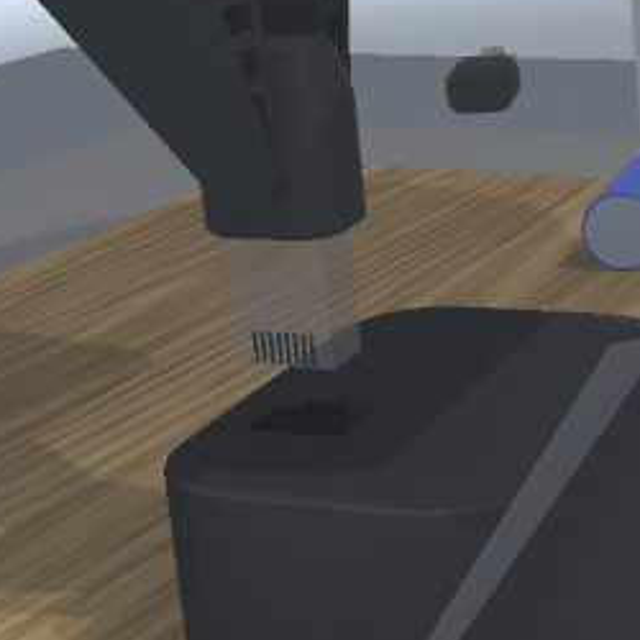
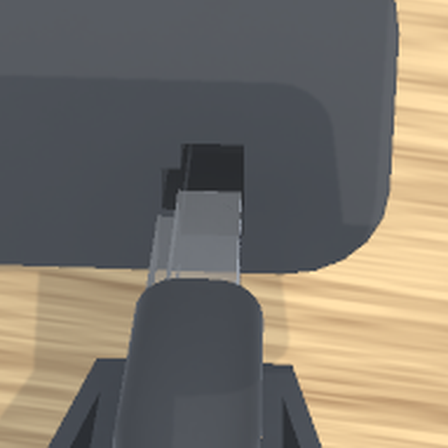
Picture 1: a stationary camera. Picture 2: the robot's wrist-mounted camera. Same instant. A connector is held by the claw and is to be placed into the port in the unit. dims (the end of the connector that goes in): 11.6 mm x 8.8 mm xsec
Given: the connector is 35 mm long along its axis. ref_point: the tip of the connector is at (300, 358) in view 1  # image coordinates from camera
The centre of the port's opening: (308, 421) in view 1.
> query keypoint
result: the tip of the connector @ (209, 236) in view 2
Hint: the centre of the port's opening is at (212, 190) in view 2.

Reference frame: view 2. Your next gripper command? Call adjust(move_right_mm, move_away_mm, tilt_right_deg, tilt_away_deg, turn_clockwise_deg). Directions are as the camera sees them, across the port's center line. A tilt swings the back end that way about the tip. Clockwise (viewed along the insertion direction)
adjust(-0.2, 0.0, 0, 0, 0)
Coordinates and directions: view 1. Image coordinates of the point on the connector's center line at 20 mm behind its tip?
(281, 180)
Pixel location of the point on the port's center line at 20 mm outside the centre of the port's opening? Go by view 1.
(289, 246)
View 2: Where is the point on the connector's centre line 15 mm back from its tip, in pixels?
(199, 348)
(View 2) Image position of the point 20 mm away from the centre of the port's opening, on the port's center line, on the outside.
(199, 328)
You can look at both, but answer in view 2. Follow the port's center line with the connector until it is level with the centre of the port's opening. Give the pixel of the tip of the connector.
(213, 190)
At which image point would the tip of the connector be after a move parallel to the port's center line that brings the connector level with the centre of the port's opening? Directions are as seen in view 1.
(307, 421)
